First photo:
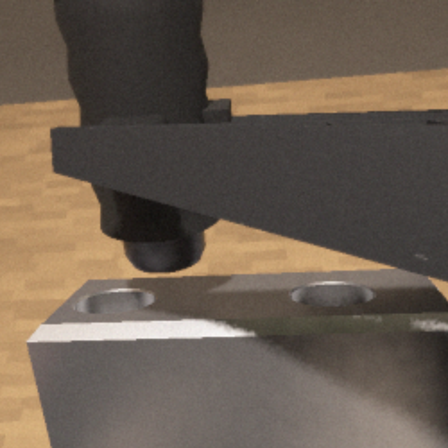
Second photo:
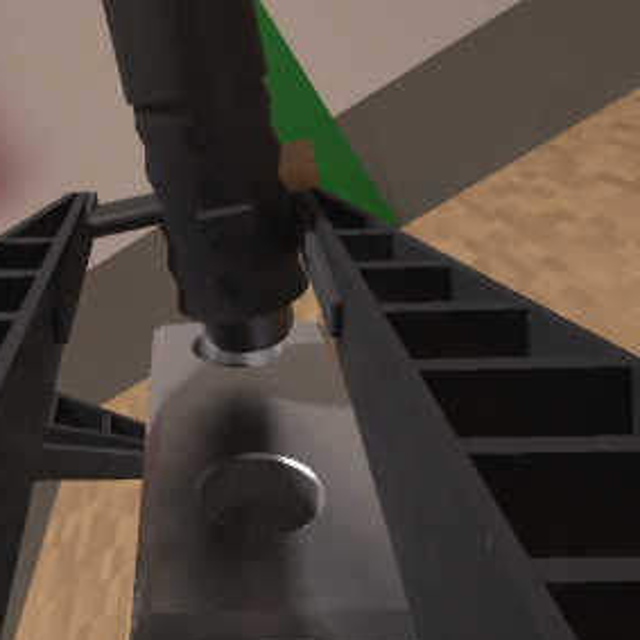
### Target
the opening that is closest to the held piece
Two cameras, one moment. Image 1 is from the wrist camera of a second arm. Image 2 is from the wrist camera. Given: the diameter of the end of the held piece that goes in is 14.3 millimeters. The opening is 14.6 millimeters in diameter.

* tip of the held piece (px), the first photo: [166, 258]
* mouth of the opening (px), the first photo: [115, 300]
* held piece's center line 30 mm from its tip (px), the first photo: [137, 61]
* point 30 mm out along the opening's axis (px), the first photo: [87, 113]
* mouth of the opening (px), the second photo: [235, 345]
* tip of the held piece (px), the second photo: [251, 334]
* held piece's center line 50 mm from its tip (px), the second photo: [181, 18]
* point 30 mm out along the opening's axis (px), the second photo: [233, 176]
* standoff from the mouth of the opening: 6.8 mm
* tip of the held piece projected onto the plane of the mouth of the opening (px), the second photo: [251, 373]
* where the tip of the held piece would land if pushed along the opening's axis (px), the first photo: [170, 295]
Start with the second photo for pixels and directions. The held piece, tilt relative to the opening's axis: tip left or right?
right
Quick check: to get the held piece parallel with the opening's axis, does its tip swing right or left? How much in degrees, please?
left, 11°
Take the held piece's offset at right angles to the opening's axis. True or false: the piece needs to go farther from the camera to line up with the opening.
True
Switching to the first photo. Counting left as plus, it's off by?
-10.1 mm
